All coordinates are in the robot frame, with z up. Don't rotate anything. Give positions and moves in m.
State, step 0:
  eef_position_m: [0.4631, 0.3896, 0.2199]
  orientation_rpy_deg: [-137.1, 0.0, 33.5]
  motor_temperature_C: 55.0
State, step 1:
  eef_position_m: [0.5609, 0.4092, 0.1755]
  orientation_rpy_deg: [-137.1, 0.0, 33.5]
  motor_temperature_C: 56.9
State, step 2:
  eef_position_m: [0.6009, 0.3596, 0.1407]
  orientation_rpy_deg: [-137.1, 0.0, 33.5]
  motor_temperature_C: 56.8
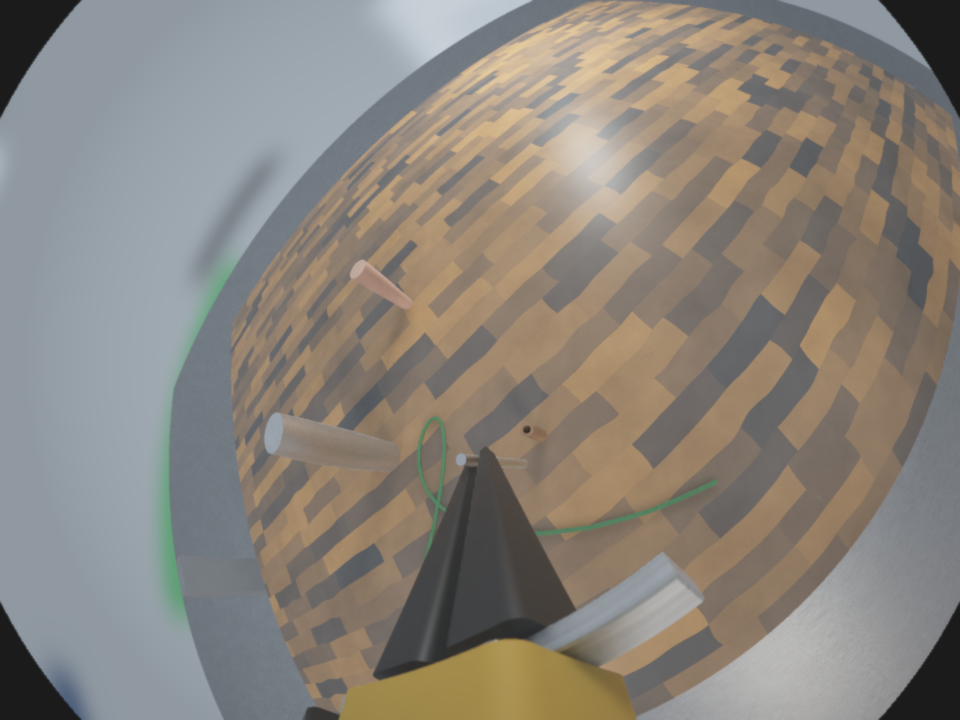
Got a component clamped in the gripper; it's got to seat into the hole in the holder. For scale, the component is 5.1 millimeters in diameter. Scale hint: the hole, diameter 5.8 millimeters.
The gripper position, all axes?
[0.6009, 0.3596, 0.1407]
